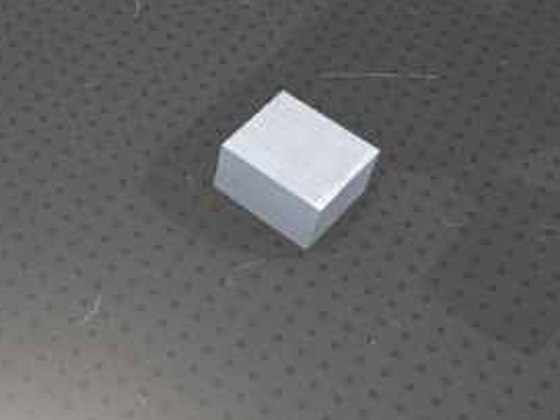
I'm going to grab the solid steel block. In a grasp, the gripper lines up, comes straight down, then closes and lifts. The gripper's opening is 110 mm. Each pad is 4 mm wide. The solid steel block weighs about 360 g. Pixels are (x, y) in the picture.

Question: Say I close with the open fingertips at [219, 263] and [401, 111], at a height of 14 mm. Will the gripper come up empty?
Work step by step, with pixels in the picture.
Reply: Way in: clear.
The fingers overlap it by 11 mm from their tips.
Width at the pads: 39 mm
Once gripped, the pads press on it head-on.
Weight: about 360 g
Center of mass: [294, 168], 10 mm horizontally from the middle of where it's gripped
The pads can hold that.
Answer: No.
